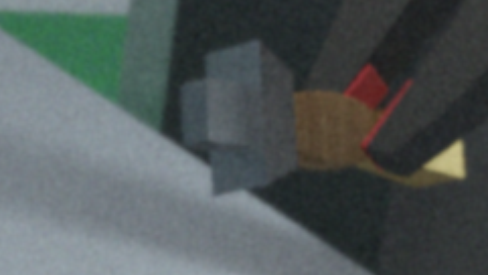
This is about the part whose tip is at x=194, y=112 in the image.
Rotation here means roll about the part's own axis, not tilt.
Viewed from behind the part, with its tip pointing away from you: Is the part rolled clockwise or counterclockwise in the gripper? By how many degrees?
27 deg clockwise
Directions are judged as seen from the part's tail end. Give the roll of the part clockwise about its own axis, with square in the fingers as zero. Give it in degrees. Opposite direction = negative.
27
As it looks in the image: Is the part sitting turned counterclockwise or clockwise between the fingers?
Counterclockwise
